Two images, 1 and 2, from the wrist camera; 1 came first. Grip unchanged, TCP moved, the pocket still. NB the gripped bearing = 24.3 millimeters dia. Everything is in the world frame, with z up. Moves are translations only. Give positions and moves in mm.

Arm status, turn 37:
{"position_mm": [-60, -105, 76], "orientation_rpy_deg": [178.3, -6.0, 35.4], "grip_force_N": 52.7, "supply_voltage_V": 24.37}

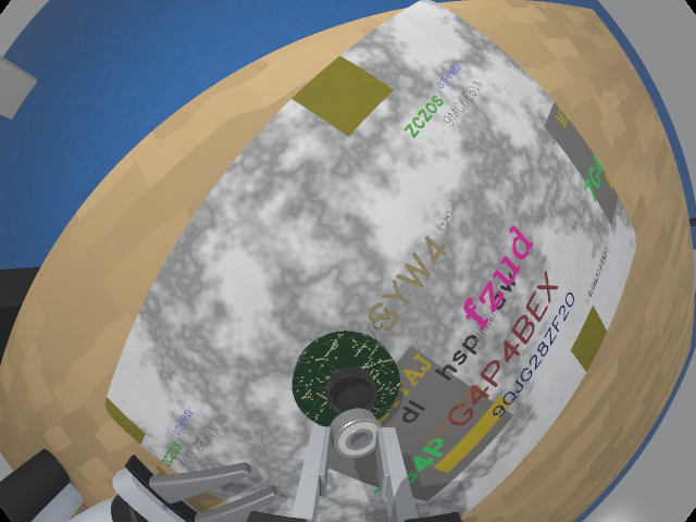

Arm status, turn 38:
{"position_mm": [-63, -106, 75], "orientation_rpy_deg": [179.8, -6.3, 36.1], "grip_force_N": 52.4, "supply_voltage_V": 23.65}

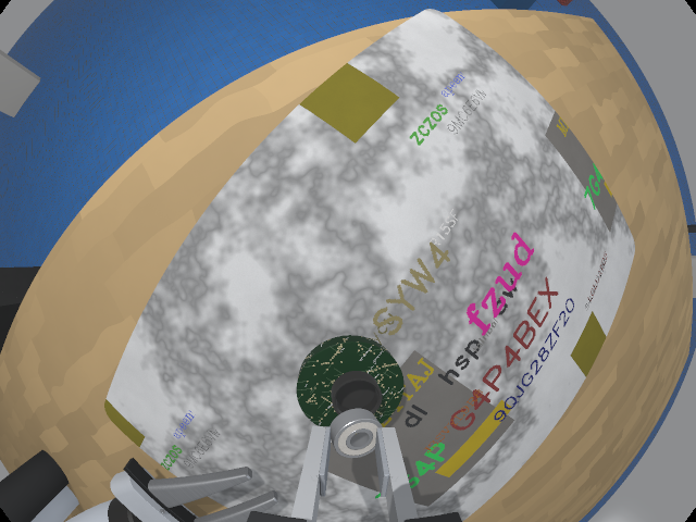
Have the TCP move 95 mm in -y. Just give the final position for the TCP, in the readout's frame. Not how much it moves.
[-63, -201, 75]
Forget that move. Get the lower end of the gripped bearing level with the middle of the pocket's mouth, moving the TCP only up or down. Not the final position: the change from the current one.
[0, 0, -26]
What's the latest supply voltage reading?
23.65 V
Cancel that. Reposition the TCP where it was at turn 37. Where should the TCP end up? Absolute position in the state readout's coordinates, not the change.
[-60, -105, 76]
